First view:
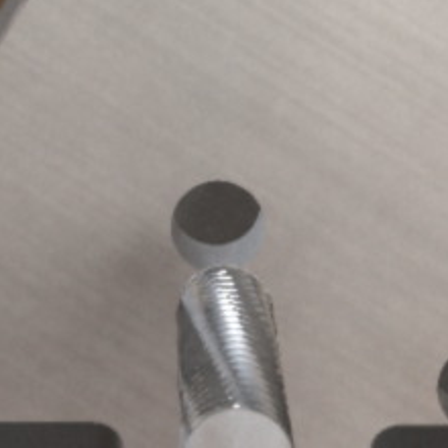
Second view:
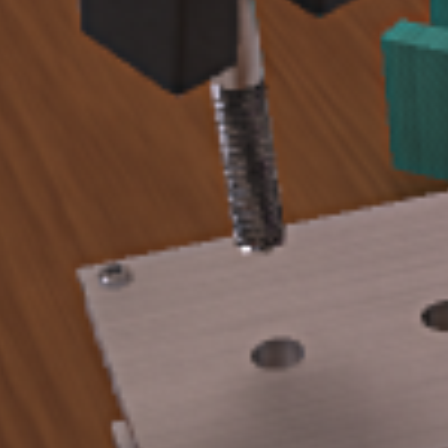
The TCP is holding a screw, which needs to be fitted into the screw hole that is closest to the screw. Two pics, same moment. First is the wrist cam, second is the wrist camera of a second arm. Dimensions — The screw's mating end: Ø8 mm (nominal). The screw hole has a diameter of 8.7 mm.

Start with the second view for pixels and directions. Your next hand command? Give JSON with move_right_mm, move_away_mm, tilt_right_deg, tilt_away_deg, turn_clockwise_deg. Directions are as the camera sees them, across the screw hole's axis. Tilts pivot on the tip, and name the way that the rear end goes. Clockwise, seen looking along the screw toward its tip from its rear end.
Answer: {"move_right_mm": 0.2, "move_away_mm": -0.2, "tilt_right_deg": 0, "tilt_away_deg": 0, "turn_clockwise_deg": 0}
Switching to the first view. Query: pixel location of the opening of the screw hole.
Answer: [218, 227]
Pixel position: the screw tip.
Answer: [224, 310]
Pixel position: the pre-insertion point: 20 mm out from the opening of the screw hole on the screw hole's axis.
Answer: [224, 306]
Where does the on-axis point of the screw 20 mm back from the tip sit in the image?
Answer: [233, 413]
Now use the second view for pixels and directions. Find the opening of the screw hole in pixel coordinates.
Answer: [278, 354]
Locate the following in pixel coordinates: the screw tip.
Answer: [260, 240]
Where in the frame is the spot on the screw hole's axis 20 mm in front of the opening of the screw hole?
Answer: [263, 250]
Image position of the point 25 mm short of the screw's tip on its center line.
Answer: [240, 96]
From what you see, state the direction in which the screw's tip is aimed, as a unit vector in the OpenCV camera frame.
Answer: [0.00, 0.73, 0.68]
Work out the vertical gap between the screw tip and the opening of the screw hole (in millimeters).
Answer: 21.6 mm
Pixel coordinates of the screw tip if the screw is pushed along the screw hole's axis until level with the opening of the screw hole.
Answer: [276, 353]
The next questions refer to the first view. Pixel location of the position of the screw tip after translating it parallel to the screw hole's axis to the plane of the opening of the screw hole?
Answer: [217, 224]
